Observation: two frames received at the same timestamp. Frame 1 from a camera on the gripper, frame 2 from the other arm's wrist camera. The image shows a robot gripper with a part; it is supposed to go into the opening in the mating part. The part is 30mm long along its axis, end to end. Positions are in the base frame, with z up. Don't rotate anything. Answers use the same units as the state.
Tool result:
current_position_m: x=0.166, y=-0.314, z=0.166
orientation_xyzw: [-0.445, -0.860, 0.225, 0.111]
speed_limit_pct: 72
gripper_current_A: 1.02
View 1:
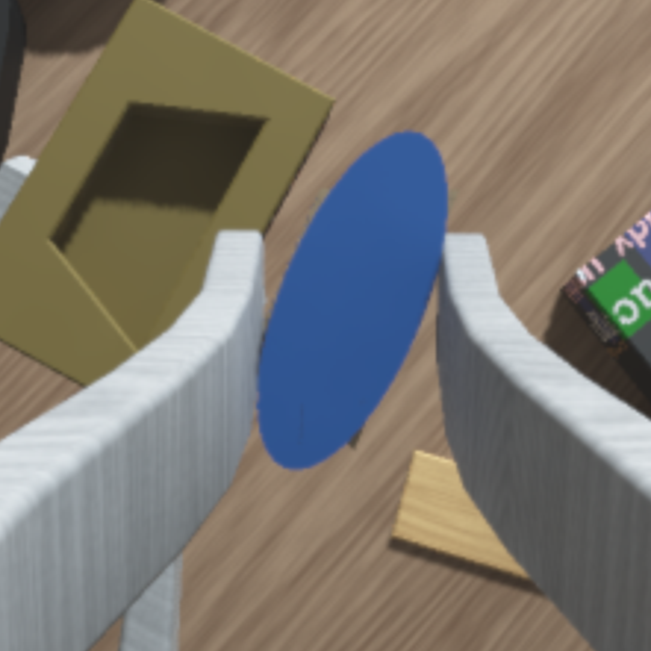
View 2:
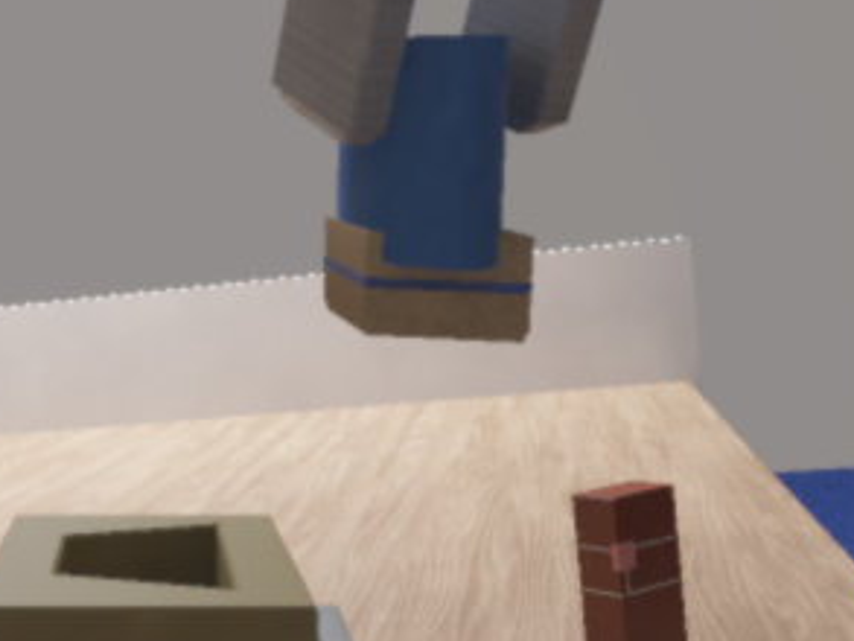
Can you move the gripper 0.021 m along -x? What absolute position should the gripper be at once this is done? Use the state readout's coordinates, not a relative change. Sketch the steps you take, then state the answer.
Now at x=0.166, y=-0.314, z=0.166
Move by x=-0.021, y=0.000, z=0.000
x: 0.166 - 0.021 = 0.145
y: -0.314 + 0.000 = -0.314
z: 0.166 + 0.000 = 0.166
Final answer: x=0.145, y=-0.314, z=0.166
